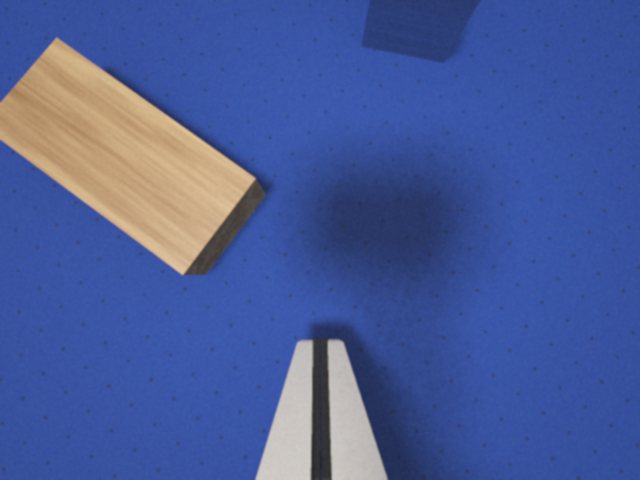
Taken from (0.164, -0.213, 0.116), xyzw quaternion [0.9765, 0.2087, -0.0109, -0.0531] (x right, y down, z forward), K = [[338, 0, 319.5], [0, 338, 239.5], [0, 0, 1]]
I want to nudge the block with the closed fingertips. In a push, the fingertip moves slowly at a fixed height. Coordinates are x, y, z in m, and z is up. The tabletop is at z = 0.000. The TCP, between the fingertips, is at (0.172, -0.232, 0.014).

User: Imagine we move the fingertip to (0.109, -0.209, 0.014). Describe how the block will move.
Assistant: It slides along with almost no turn.

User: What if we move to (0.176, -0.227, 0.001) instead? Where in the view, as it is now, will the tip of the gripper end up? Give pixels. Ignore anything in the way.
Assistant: (335, 332)
